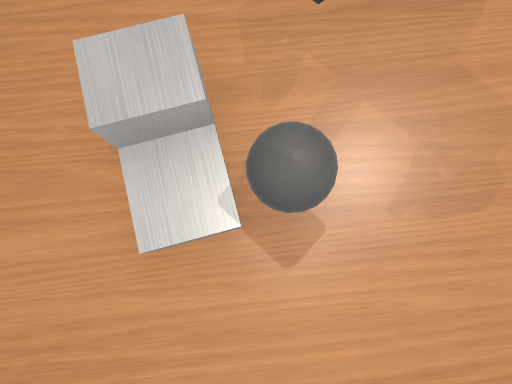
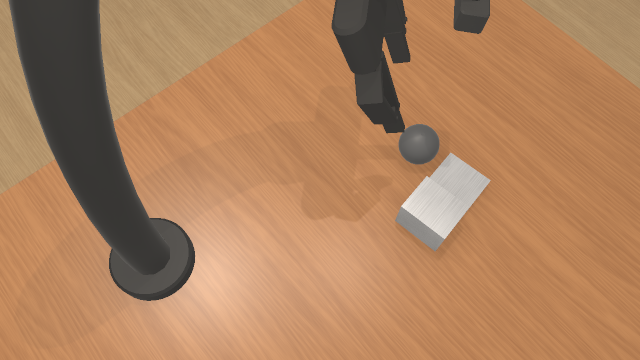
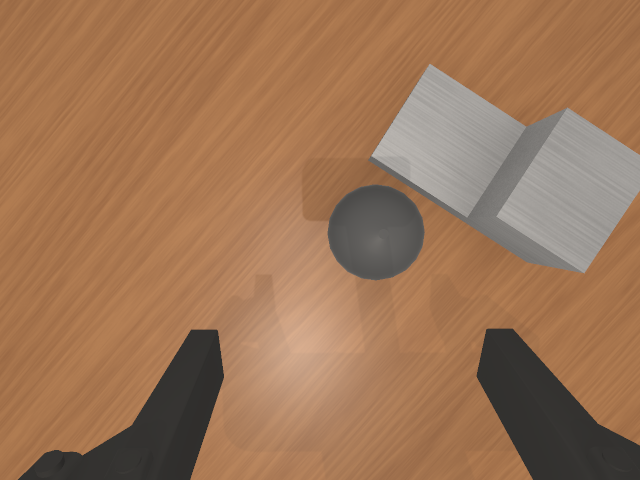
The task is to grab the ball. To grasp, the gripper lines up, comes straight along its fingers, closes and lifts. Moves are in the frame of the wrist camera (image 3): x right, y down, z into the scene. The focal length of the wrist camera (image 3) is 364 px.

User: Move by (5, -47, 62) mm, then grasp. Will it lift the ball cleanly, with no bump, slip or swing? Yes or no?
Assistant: Yes

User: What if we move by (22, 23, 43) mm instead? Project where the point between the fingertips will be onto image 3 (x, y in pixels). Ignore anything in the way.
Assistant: (392, 376)

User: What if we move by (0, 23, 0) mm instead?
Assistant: (351, 427)

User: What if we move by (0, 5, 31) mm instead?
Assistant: (344, 343)

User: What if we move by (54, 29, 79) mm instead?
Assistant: (438, 362)

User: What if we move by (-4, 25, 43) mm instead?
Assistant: (333, 380)
